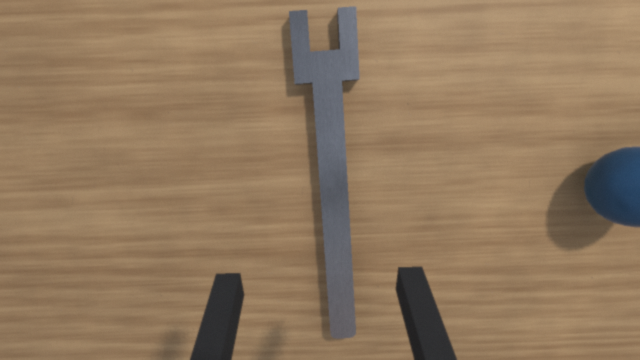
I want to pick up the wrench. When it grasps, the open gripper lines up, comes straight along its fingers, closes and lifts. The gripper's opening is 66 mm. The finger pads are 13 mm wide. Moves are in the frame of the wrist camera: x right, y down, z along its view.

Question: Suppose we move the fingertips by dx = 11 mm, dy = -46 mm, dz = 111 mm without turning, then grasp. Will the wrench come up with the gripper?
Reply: Yes

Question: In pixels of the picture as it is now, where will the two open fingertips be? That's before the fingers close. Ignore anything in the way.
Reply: (289, 177) and (378, 174)

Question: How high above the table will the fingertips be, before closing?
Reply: 11 mm

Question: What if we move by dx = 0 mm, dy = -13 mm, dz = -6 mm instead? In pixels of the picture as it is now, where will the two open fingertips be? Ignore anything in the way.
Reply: (239, 257) and (399, 251)

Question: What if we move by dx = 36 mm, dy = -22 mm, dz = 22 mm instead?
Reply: (325, 226) and (460, 221)

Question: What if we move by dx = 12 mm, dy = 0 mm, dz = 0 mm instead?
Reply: (270, 283) and (424, 278)
